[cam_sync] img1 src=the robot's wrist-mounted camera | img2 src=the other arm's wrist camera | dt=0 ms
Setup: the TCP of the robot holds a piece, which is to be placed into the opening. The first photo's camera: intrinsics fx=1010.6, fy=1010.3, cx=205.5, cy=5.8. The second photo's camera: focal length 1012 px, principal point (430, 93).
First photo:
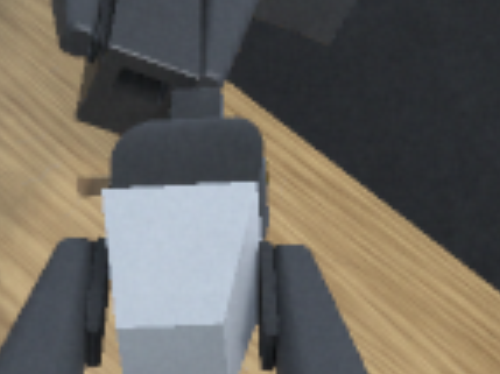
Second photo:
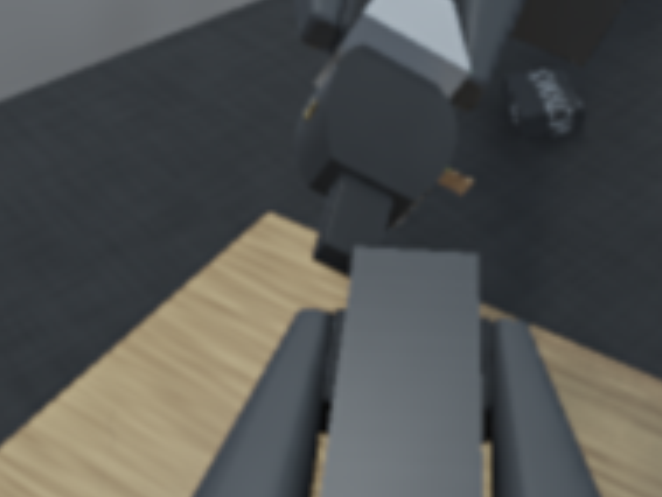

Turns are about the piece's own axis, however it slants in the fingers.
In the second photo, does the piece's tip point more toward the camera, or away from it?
toward
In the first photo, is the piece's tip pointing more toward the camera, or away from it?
away
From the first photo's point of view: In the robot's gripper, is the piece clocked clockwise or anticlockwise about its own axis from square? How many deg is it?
7 degrees anticlockwise
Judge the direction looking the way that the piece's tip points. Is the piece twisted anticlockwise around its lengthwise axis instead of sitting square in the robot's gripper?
yes
